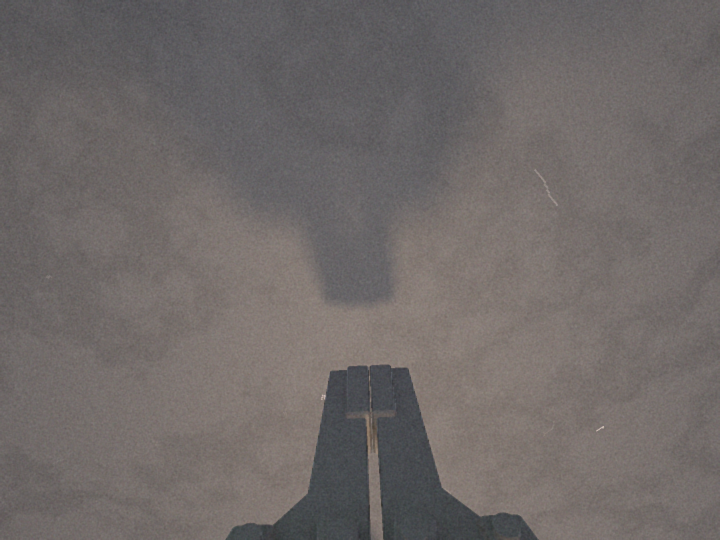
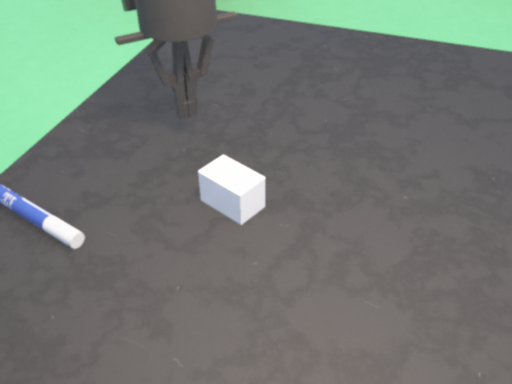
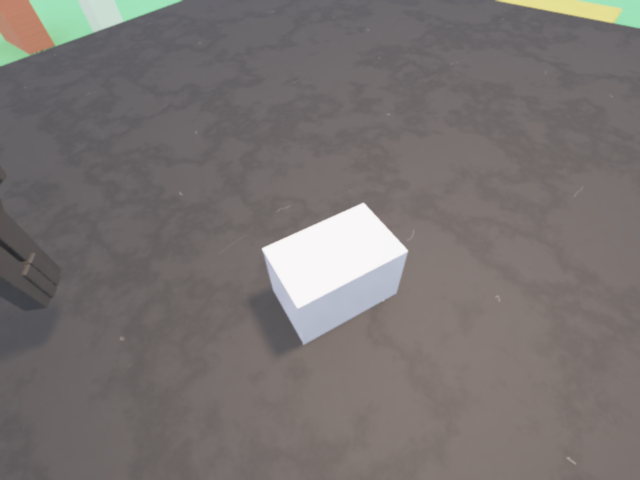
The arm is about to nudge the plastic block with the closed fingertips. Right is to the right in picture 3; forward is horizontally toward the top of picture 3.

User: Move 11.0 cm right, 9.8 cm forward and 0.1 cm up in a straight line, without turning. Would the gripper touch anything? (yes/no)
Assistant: no
